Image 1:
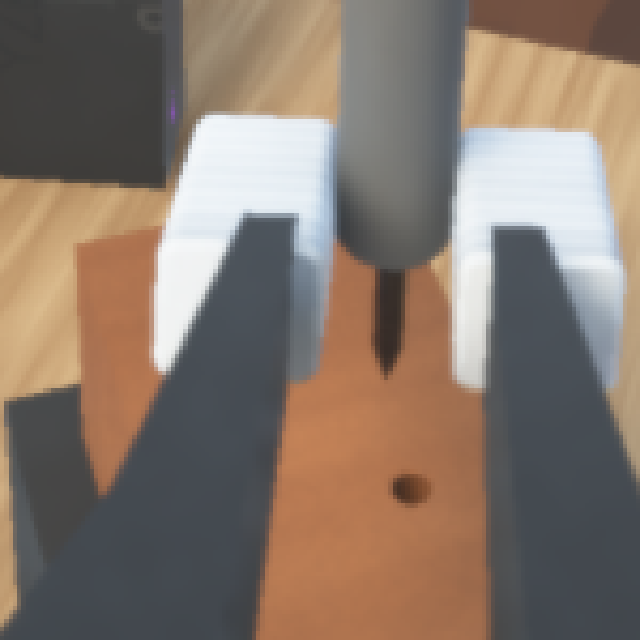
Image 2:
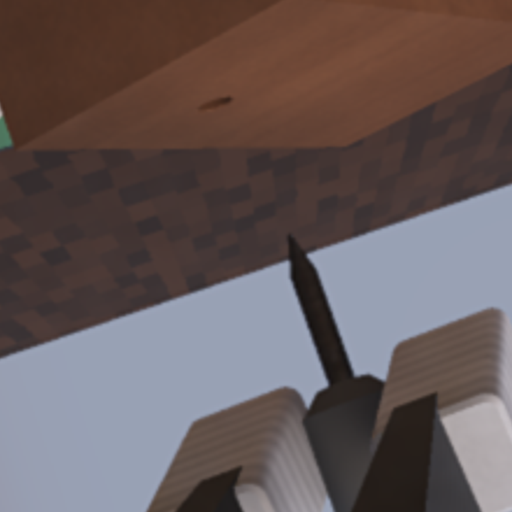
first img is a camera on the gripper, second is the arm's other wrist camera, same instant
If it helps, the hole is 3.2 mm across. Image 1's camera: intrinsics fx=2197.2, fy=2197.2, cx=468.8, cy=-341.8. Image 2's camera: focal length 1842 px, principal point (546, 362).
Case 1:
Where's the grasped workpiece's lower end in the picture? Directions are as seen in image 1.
(385, 377)
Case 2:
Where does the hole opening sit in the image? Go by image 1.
(411, 487)
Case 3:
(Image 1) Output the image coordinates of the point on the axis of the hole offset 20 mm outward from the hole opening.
(422, 309)
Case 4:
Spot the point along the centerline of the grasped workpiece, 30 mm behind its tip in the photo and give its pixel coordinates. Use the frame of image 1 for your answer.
(401, 80)
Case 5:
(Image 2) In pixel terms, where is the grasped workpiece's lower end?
(289, 234)
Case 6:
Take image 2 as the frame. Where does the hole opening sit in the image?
(214, 105)
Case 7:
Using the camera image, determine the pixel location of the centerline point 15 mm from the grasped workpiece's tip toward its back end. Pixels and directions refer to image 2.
(346, 395)
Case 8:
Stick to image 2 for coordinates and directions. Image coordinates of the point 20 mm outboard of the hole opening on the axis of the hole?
(290, 315)
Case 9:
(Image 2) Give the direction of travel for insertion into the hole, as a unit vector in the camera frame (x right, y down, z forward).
[-0.35, -0.94, 0.06]
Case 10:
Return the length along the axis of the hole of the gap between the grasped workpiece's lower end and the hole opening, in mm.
13.4 mm
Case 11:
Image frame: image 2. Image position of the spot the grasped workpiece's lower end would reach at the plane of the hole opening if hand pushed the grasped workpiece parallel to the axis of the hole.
(238, 92)
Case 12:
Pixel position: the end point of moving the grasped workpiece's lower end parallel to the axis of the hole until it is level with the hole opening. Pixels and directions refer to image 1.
(379, 495)
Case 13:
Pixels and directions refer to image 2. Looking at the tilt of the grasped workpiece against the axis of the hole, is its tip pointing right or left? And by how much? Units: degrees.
0°
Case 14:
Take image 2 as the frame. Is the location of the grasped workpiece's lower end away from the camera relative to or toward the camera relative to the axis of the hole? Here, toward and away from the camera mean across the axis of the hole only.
Toward
